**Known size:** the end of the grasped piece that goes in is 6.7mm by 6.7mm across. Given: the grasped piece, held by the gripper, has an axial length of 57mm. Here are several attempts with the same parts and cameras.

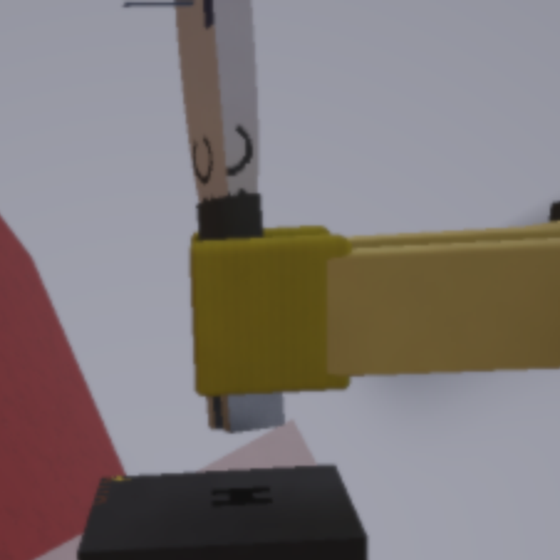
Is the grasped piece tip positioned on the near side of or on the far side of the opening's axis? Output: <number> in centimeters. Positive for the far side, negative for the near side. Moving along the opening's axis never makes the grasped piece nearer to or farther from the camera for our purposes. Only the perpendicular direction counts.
0.10
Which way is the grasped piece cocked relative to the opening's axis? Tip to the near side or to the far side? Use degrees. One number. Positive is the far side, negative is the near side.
-6
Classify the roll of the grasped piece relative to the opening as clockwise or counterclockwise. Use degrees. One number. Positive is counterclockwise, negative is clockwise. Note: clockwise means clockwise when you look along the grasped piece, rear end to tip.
22
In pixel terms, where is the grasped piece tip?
(246, 427)
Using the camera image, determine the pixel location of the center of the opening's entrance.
(241, 496)
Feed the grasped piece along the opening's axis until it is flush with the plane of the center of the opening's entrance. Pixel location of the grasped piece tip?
(249, 493)

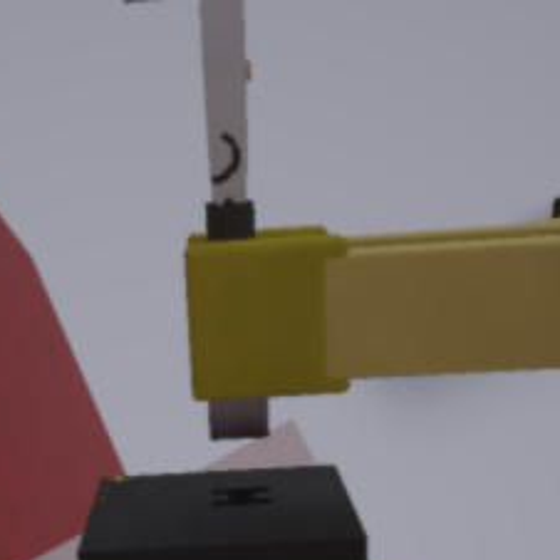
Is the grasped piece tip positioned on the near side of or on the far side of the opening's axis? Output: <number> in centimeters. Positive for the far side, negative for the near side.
0.00
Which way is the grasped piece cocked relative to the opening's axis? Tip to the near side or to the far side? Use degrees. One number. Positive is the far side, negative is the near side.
0
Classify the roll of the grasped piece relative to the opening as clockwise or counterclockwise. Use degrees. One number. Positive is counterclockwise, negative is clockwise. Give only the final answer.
0
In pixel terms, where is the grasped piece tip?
(238, 432)
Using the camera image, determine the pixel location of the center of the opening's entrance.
(241, 496)
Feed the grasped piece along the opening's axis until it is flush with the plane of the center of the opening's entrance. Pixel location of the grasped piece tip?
(241, 496)

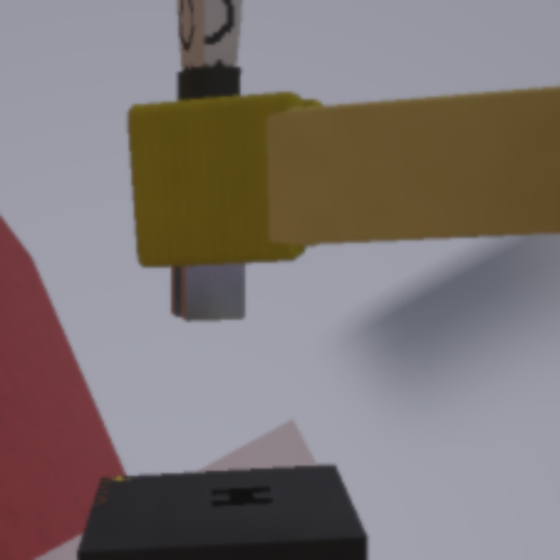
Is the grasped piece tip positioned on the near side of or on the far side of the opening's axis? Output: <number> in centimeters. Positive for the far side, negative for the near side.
0.18
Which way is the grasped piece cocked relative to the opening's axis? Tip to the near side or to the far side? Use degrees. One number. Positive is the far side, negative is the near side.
0
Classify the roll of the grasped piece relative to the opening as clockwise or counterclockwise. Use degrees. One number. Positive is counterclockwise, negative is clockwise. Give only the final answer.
16
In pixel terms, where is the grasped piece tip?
(207, 317)
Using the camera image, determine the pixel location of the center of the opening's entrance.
(241, 496)
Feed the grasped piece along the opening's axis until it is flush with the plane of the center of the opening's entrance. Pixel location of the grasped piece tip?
(216, 493)

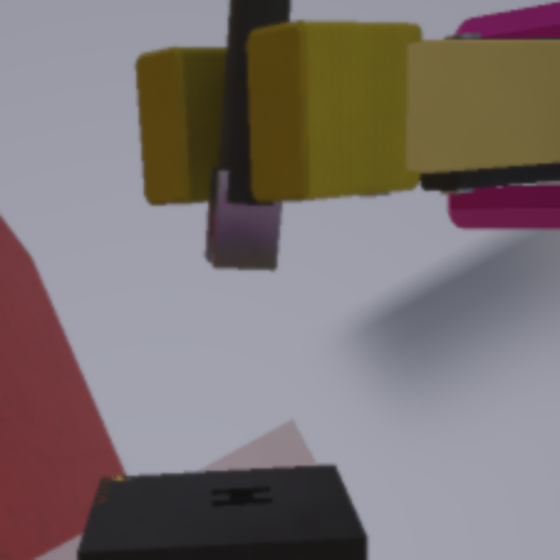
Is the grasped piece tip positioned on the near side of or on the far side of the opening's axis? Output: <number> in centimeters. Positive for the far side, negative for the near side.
-0.14
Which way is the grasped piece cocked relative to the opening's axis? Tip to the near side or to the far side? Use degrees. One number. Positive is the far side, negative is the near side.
3
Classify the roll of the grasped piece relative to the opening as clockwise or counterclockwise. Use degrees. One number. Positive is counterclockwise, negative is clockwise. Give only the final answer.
8
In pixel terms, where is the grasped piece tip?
(239, 265)
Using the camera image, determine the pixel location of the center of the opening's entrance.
(241, 496)
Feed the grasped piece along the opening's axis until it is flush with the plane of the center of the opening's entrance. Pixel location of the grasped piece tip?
(248, 499)

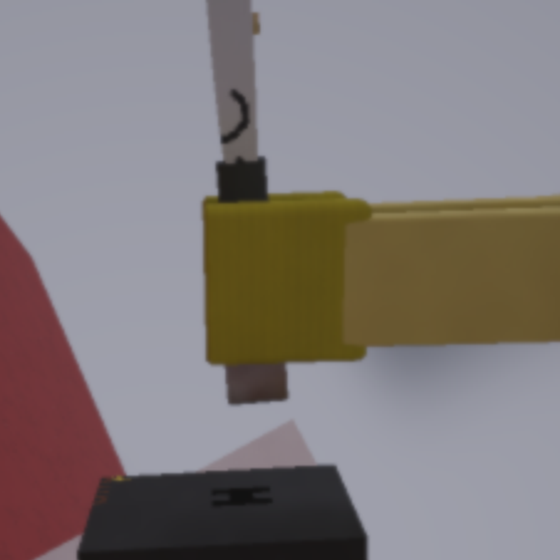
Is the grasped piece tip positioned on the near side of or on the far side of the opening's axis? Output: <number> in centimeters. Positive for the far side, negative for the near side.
0.02
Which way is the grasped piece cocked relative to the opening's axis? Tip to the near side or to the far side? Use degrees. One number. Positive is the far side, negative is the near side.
3
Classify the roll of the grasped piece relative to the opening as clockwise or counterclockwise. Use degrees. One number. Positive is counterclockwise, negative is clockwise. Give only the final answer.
-2
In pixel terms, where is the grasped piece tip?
(257, 396)
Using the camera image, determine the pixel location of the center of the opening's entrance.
(241, 496)
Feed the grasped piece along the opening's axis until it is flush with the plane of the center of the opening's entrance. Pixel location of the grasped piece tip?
(261, 494)

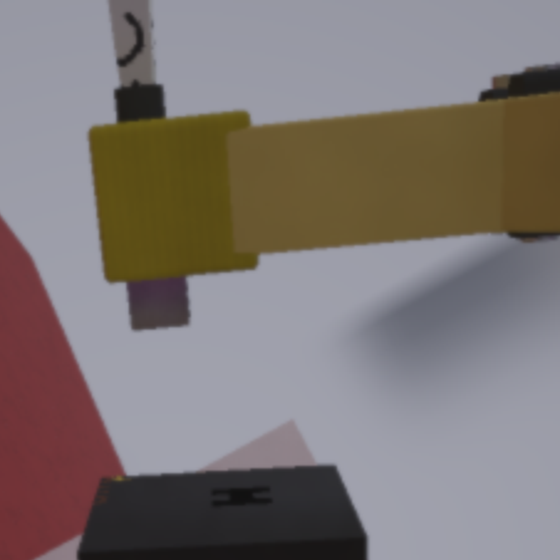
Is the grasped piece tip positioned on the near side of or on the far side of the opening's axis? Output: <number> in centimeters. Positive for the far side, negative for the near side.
0.58
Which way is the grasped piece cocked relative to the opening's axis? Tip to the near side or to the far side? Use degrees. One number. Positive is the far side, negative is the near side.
1
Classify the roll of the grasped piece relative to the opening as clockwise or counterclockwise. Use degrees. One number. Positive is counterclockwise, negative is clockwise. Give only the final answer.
0
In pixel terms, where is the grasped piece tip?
(161, 324)
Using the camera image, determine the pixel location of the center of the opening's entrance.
(241, 496)
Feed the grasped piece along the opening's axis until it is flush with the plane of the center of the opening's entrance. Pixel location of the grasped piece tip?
(172, 486)

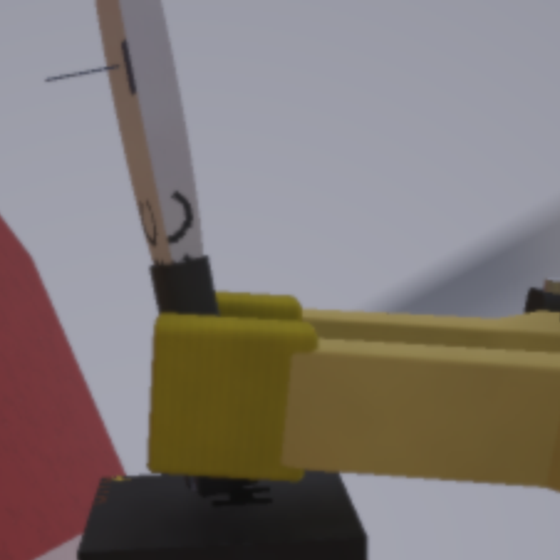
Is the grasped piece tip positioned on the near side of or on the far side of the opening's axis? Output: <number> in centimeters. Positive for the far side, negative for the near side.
-0.35
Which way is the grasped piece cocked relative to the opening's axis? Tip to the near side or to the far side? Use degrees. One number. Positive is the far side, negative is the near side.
-2
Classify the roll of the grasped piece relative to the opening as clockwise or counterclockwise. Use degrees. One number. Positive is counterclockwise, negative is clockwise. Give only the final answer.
16
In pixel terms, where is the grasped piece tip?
(222, 485)
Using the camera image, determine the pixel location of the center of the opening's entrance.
(241, 496)
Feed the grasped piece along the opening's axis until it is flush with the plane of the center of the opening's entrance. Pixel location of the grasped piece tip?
(223, 506)
